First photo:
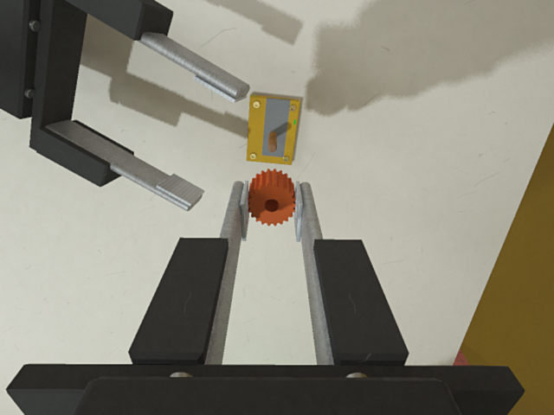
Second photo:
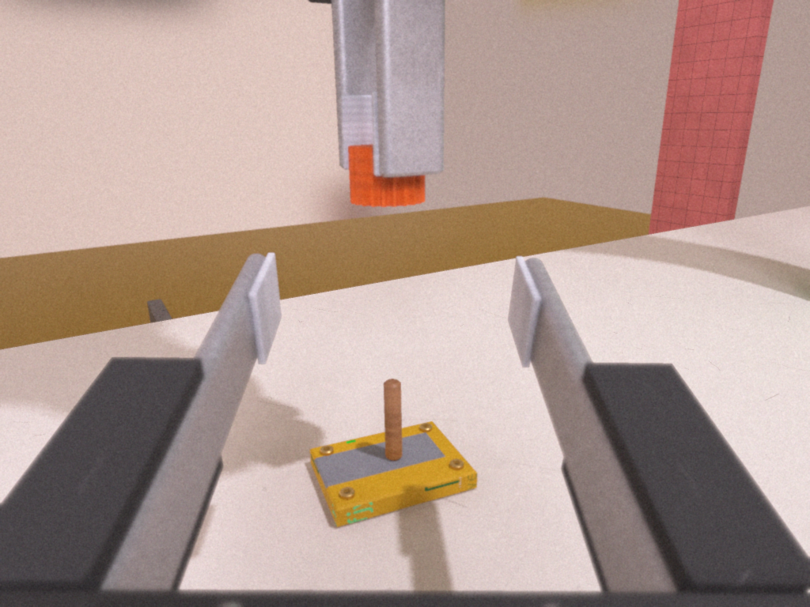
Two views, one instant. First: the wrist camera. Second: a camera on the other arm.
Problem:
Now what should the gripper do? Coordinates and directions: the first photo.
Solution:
It's lined up and straight, so guide it straight on.

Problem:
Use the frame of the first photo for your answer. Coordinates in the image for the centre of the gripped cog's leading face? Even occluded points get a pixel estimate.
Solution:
(271, 189)

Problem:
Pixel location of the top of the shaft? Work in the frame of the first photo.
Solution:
(272, 148)

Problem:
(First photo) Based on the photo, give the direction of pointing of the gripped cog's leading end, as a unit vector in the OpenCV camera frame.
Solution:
[-0.01, -0.51, 0.86]

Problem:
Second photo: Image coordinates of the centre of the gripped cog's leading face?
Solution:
(387, 201)

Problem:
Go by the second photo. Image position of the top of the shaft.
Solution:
(392, 381)

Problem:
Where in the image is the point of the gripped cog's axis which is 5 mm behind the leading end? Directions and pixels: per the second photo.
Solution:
(387, 185)

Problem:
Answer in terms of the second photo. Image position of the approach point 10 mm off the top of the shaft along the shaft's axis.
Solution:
(391, 355)

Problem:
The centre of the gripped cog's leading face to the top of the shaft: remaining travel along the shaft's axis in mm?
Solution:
63.5 mm

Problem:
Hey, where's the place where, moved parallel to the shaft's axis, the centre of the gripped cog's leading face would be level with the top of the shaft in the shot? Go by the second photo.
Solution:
(392, 381)

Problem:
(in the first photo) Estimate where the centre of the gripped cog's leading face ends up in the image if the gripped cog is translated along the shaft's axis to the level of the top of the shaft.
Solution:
(272, 148)
